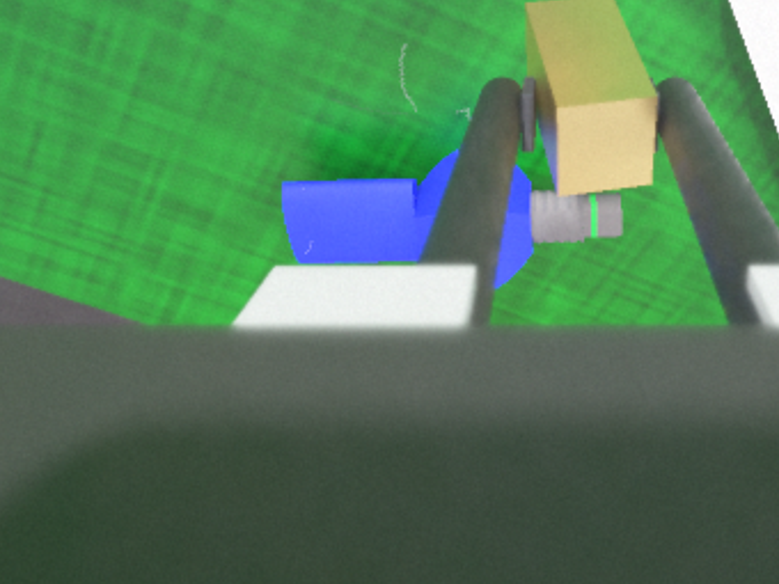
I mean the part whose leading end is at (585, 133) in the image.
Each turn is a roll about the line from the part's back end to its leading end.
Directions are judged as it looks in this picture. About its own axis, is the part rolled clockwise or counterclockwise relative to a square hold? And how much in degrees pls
Counterclockwise, 11.0°
